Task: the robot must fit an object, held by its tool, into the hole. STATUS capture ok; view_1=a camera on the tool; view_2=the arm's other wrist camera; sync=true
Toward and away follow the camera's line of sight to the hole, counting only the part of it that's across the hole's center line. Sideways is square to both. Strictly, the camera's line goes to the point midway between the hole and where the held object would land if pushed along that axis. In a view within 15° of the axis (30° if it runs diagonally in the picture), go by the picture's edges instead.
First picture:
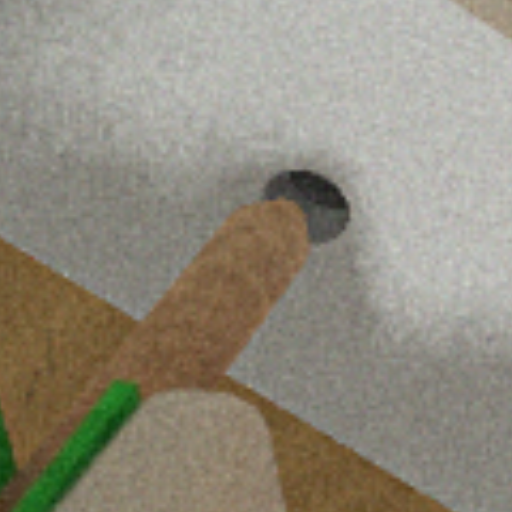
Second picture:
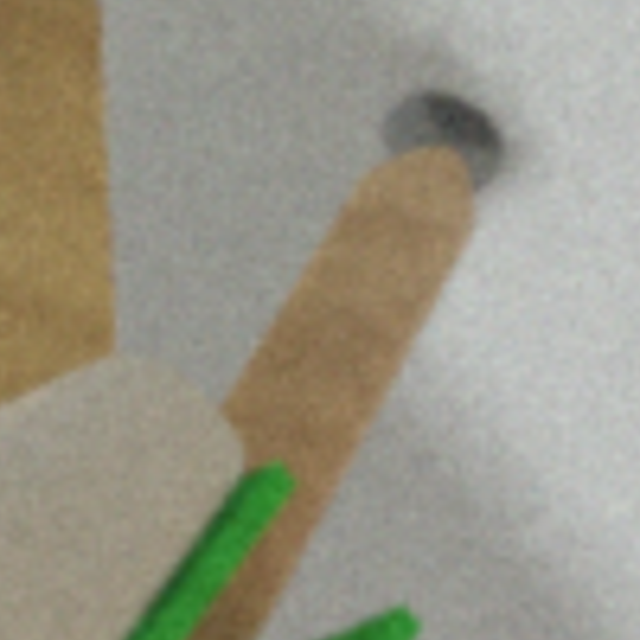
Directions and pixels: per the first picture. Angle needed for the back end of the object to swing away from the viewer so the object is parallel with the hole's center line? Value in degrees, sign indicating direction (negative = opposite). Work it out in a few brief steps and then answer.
Tip at (284, 217)
10 mm back along its center line: (202, 324)
If it were straight, that would be at (193, 341)
The difference has a component of 18.7 px toward the viewer
At about 17.54 px/mm, that's 18.7 / 17.54 = 1.1 mm
Its back end leans asin(1.1 / 10) = 6° that way, so its tip points away from the viewer
=> 6
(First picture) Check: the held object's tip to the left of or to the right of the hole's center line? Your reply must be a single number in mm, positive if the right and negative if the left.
-0.5
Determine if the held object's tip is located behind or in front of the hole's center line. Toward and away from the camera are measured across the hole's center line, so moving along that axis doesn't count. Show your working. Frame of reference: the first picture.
The first picture: tip at (284, 217), hole at (305, 207)
The second picture: tip at (437, 170), hole at (442, 144)
Let g be the gap along the axis, d the offset away from the first picture's camera, and s the offset to the right in the first picture
s ≈ -0.5 mm
In the first picture it looks 0.9 mm out along the axis: 0.64 g + 0.77 d = 0.9
In the second picture it looks 0.4 mm across the axis (right is positive): -0.86 d + 0.51 s = 0.4
Solving: g = 2.3 mm, d = -0.8 mm
=> in front
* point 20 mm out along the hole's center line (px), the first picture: (114, 471)
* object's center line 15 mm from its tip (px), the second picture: (286, 434)
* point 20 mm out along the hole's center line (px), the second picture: (164, 496)
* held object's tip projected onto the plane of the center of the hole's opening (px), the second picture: (464, 135)
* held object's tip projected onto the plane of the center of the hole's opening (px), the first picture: (303, 191)
